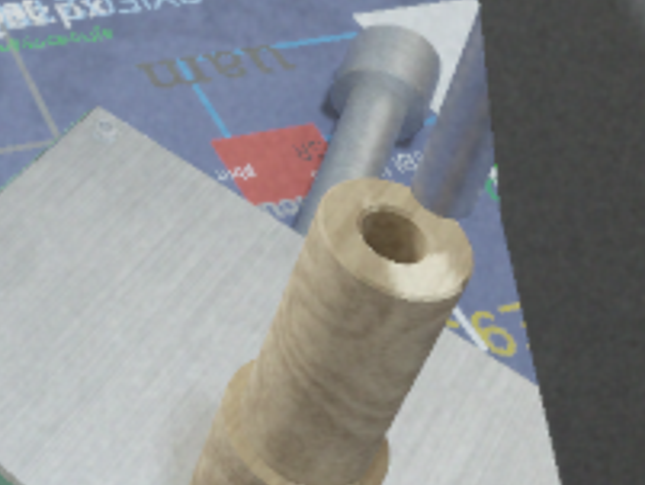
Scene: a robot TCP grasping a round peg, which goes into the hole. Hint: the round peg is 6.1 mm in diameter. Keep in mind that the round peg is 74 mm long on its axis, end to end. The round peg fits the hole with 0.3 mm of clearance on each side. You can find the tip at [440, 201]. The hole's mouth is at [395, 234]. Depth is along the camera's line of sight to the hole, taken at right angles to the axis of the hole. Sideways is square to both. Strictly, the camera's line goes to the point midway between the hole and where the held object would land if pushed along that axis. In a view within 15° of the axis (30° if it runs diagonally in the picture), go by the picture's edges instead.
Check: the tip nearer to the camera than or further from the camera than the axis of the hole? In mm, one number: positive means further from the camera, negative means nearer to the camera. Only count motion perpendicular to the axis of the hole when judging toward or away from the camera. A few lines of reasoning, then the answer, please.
Tip at [440, 201], hole at [395, 234]
Gap along the axis ≈ 5.0 mm
Pushed straight in, it lands at [424, 234]
Its miss has a component of 13.2 px further from the camera
Scale that way ≈ 6.8 px/mm
Offset = 13.2 / 6.8 = 1.9 mm
Final answer: 1.9
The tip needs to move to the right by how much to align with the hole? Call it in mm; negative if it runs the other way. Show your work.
Tip at [440, 201], hole at [395, 234]
Gap along the axis ≈ 5.0 mm
Pushed straight in, it lands at [424, 234]
Its miss has a component of 25.8 px to the right
Scale that way ≈ 10.99 px/mm
Offset = 25.8 / 10.99 = 2.3 mm
Final answer: -2.3
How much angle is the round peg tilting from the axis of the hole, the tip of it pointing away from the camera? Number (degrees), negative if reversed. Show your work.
If it were straight, the round peg would be seen about 47° from end-on
It's seen about 49° from end-on
Its top leans 49 - 47 = 2° further from the camera, so its tip points nearer to the camera
Final answer: -2
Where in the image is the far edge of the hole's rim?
[405, 213]
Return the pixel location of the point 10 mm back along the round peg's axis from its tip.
[470, 128]
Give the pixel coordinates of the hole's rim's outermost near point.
[385, 255]
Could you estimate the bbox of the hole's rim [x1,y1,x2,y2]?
[361, 207, 430, 261]
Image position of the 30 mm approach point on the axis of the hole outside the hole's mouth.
[498, 15]
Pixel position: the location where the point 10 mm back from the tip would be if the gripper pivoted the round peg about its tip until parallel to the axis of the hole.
[473, 133]
